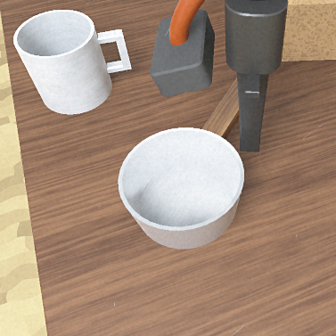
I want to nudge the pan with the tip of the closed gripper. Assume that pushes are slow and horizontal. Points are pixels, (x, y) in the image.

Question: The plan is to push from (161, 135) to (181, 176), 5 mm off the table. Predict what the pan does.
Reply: It slides along with almost no turn.

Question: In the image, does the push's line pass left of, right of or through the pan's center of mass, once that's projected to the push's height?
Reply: Through it

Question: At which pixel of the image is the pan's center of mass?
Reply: (189, 186)
